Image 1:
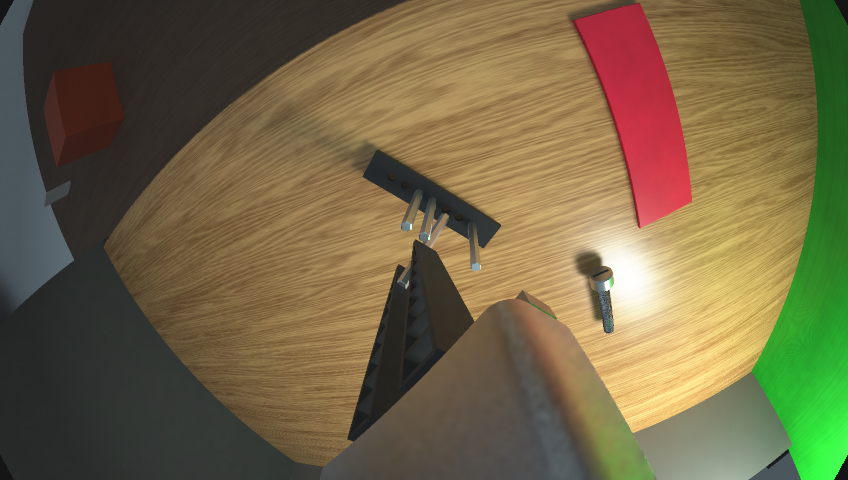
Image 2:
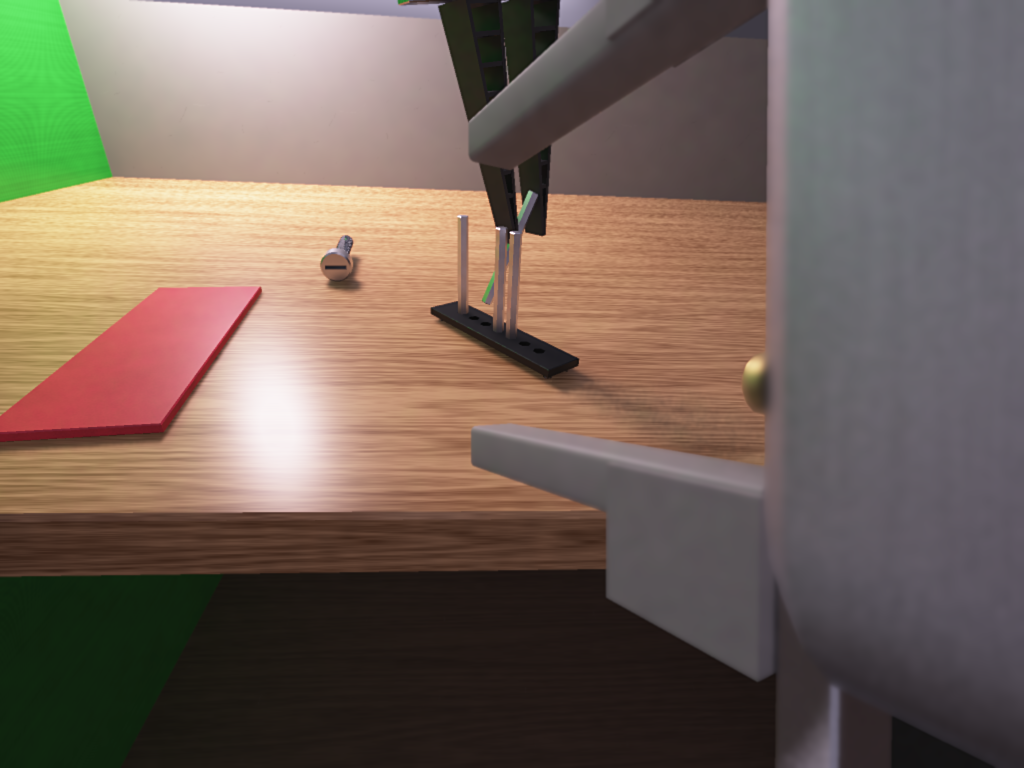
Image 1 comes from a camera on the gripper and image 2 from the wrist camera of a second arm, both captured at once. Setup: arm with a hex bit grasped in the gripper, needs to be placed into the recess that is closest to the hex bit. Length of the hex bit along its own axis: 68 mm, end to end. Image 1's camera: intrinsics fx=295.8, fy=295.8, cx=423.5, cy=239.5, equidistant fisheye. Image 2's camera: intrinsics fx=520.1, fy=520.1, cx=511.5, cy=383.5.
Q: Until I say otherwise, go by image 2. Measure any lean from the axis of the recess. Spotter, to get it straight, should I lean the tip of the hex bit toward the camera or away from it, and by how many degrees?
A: Away from the camera, 7°

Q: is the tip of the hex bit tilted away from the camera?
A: no

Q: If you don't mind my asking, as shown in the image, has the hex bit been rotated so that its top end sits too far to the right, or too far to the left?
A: Its top end sits 22° too far to the right.

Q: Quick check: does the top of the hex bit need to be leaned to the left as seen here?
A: Yes.
